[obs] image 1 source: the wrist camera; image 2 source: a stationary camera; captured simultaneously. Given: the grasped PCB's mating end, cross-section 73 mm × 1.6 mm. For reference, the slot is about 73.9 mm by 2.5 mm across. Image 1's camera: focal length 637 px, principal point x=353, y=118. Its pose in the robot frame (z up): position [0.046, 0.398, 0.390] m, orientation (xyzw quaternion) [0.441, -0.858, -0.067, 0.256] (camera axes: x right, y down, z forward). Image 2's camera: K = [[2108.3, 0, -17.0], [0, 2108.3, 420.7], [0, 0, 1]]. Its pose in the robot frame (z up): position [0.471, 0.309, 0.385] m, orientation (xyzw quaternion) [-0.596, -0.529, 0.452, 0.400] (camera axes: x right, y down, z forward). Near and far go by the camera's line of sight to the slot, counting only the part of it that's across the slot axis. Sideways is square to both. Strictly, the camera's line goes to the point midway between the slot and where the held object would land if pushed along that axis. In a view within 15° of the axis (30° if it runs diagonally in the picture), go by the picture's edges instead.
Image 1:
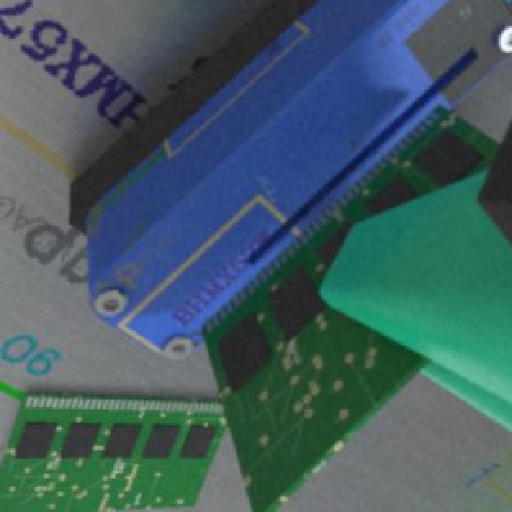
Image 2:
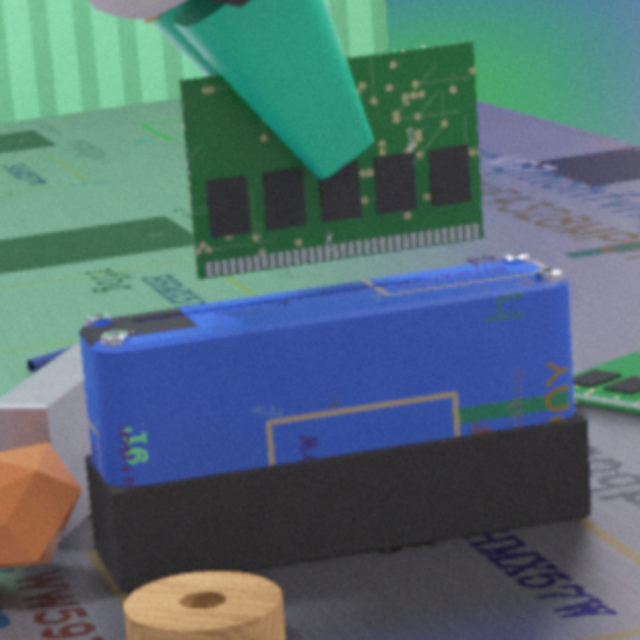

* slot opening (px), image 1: x=363, y=157
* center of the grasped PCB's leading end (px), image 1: x=323, y=215
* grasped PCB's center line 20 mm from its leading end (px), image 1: x=357, y=263
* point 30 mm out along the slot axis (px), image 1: x=422, y=216
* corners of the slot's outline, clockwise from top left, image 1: x=247, y=259, x=470, y=51, x=475, y=58, x=254, y=264
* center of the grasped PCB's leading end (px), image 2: x=341, y=258
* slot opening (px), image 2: x=280, y=299
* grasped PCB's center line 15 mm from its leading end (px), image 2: x=336, y=199
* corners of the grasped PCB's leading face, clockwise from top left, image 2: x=202, y=278, x=475, y=238, x=478, y=239, x=204, y=279
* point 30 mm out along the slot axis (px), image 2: x=270, y=180
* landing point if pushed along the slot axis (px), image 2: x=343, y=291
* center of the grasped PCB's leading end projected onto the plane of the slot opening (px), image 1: x=311, y=198

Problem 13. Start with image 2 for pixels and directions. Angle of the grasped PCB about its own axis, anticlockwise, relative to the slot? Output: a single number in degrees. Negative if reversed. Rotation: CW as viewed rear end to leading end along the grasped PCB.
0

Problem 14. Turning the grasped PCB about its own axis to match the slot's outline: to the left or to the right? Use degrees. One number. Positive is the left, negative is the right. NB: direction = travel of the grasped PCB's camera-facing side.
0

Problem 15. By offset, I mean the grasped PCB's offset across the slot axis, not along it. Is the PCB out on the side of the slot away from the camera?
Yes
